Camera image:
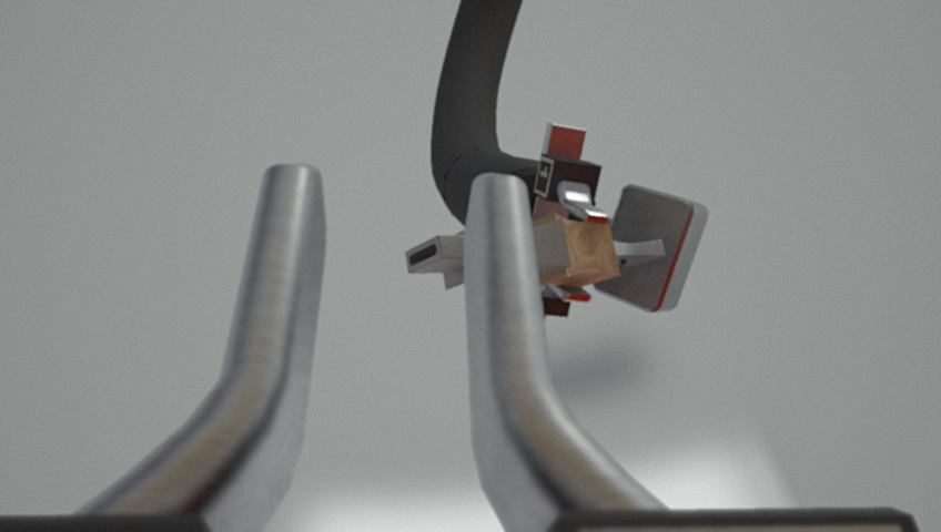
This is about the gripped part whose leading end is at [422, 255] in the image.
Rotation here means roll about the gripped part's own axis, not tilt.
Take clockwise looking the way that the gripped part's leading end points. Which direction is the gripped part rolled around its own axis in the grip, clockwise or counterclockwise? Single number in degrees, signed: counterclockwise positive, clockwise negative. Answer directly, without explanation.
-32
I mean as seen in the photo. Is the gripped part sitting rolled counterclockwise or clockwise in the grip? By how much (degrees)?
counterclockwise, 32°
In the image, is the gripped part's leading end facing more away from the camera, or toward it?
toward
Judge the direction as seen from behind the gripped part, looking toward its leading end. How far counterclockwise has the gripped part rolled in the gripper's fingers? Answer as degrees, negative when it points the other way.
-32
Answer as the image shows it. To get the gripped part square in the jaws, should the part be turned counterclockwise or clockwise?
clockwise
